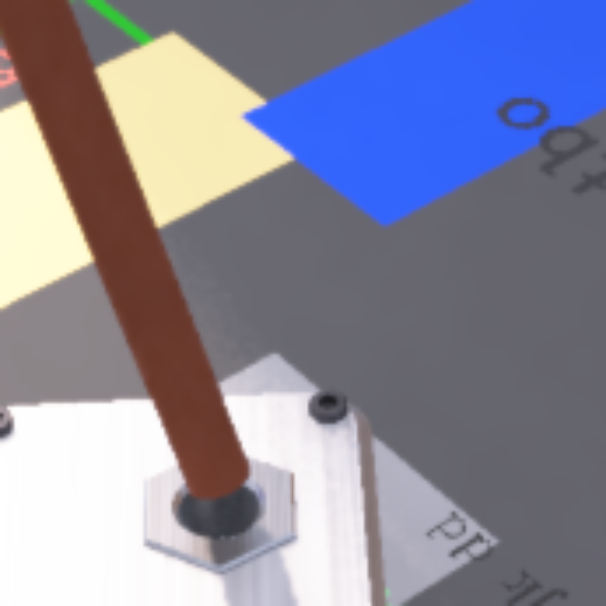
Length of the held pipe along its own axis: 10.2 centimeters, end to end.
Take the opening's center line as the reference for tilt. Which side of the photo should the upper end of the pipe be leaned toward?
The right.

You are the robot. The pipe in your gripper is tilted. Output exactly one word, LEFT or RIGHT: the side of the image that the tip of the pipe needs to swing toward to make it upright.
LEFT

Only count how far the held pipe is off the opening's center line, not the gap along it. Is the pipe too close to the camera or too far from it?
Too close

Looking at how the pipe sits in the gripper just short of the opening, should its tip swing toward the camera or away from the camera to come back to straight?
Its tip should swing 12.1° away from the camera.

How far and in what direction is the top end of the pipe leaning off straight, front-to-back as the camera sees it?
12.1° away from the camera

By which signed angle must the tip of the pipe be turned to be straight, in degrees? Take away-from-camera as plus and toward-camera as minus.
+12.1°
